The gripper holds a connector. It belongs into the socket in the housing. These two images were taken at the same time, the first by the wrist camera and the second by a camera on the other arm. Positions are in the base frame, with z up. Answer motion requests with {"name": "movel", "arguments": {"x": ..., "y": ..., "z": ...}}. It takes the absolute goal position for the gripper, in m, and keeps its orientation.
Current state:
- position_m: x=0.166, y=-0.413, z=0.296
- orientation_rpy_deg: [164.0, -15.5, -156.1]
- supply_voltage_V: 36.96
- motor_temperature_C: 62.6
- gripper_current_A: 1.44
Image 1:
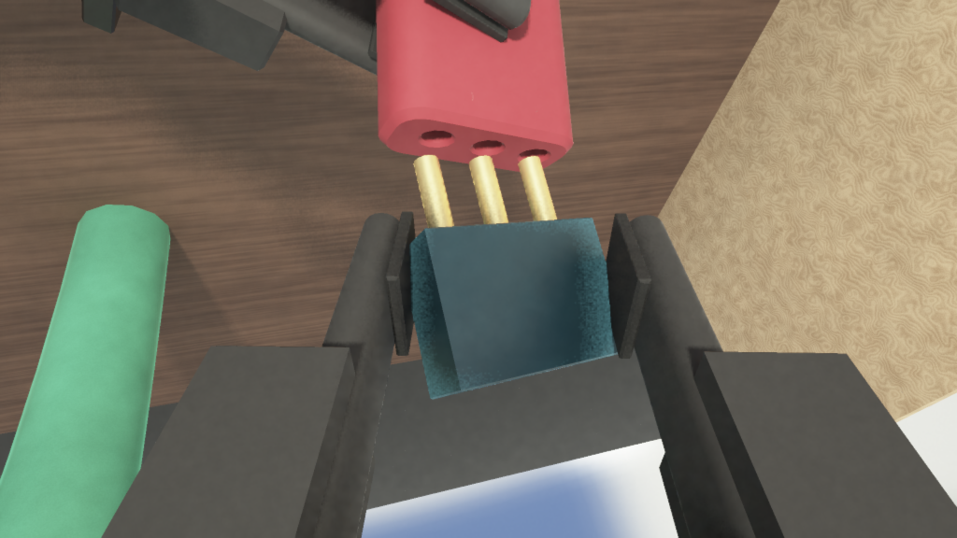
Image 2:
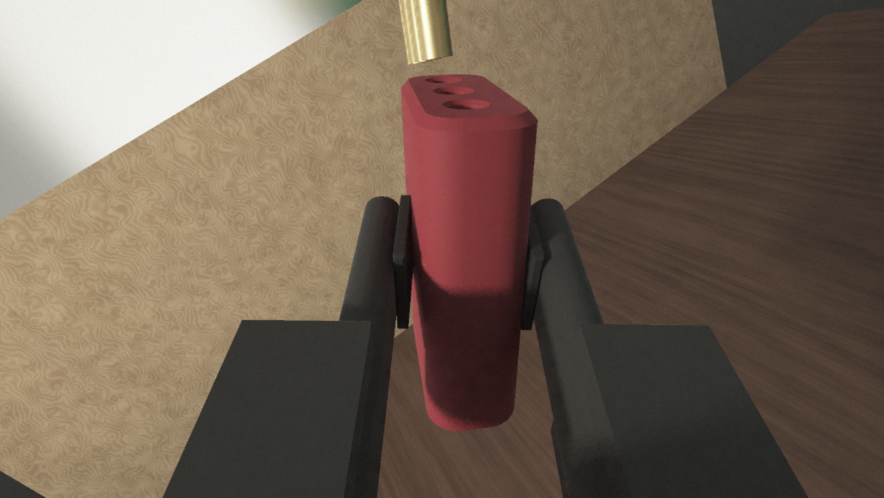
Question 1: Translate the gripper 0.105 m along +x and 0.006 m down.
{"name": "movel", "arguments": {"x": 0.271, "y": -0.413, "z": 0.290}}
